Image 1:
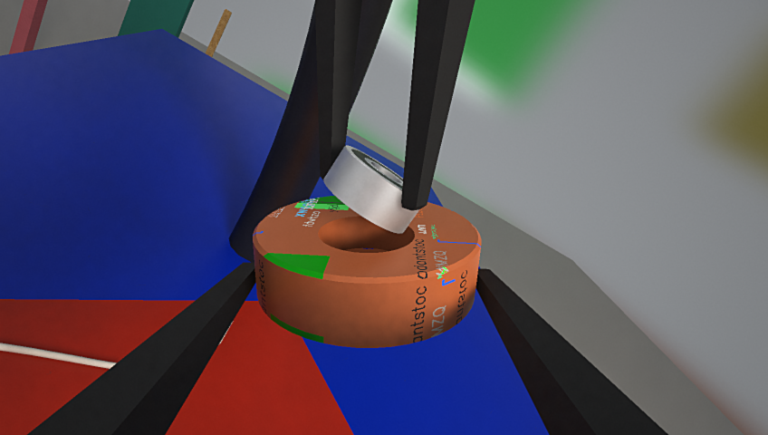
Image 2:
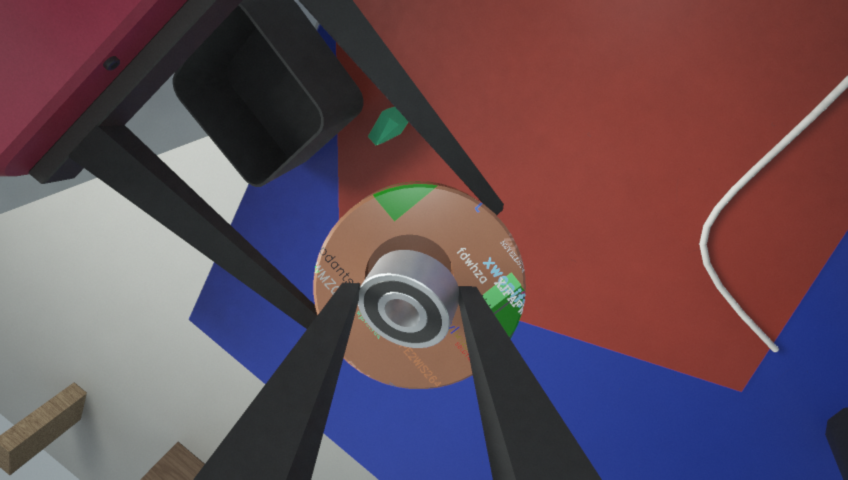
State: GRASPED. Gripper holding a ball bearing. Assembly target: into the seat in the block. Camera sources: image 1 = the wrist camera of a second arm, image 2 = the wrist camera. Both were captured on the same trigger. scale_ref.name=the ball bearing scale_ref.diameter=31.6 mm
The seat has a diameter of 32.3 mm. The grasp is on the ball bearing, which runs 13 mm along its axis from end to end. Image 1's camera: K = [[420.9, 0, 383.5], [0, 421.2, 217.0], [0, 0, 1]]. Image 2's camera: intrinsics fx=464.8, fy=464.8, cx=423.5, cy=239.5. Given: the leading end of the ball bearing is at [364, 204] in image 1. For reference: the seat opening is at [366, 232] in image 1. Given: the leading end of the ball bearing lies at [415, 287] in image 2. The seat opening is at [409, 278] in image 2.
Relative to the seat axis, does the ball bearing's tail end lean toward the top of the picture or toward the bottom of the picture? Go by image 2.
down

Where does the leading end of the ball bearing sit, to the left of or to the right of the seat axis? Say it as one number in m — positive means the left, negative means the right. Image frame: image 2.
-0.0021

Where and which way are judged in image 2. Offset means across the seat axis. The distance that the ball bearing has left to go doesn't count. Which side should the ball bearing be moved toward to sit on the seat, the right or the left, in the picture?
left

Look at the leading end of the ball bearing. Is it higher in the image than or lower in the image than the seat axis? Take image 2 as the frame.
lower

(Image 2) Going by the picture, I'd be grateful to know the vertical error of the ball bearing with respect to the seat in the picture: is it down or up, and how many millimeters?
Down, 0.9 mm

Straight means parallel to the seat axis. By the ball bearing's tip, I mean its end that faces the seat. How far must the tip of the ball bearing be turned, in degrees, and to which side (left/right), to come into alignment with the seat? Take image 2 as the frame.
20 degrees, left

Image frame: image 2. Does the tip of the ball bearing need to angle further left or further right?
Further left
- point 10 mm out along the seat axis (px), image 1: [367, 204]
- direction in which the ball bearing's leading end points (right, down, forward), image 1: [-0.56, 0.80, 0.20]
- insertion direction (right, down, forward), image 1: [-0.03, 0.94, 0.34]
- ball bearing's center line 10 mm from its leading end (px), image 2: [405, 307]
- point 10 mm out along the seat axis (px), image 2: [409, 286]
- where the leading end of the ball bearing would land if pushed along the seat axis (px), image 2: [415, 280]
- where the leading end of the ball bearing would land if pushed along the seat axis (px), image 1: [364, 230]
